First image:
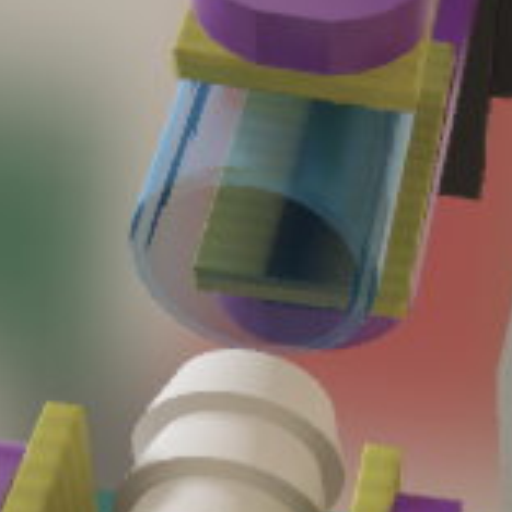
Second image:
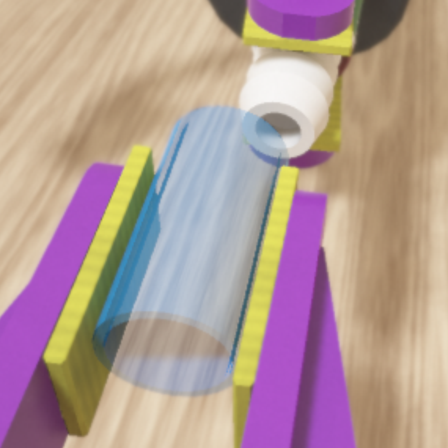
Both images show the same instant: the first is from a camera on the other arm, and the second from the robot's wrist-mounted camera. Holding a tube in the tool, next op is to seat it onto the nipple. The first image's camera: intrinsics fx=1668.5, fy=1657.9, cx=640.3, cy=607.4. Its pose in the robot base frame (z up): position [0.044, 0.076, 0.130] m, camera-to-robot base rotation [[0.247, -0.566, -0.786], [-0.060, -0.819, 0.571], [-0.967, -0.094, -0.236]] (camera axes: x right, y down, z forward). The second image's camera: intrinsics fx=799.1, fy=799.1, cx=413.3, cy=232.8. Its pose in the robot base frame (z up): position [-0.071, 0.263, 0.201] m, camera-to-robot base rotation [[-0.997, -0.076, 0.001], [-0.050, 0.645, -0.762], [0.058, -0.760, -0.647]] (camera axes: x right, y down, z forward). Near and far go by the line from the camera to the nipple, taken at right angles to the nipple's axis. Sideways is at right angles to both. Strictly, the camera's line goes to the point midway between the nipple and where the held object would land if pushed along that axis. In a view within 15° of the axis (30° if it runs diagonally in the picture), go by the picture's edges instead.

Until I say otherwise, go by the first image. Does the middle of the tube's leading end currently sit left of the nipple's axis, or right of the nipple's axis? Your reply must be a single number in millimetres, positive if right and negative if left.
-2.4
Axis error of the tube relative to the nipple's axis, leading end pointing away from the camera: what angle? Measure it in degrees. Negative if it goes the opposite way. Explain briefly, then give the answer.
Leading end at (253, 269)
20 mm back along its center line: (300, 100)
If it were straight, that would be at (301, 97)
The difference has a component of 3.1 px farther from the camera
At about 10.12 px/mm, that's 3.1 / 10.12 = 0.3 mm
Its tail end leans asin(0.3 / 20) = 1° that way, so its leading end points closer to the camera
So: -1
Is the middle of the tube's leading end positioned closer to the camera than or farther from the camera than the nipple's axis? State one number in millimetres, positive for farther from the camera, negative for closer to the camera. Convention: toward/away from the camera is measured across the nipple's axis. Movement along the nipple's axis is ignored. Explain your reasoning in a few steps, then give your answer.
The first image: leading end at (253, 269), nipple at (253, 406)
The second image: leading end at (230, 151), nipple at (278, 130)
Let g be the gap along the axis, d the offset away from the first image's camera, and s the offset to the right in the first image
s ≈ -2.4 mm
In the first image it looks 9.5 mm out along the axis: 0.75 g - 0.66 d - 0.01 s = 9.5
In the second image it looks -6.0 mm across the axis (right is positive): 0.93 d + 0.37 s = -6.0
Solving: g = 7.8 mm, d = -5.5 mm
So: -5.5
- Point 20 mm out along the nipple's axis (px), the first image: (300, 221)
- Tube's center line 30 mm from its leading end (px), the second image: (182, 309)
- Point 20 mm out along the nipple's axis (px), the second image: (253, 221)
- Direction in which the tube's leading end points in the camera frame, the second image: [0.04, -0.73, 0.68]
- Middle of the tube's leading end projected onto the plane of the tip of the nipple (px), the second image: (240, 119)
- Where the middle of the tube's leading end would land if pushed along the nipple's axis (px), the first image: (232, 345)
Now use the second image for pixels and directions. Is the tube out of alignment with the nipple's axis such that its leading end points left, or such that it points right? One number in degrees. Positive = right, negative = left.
-1
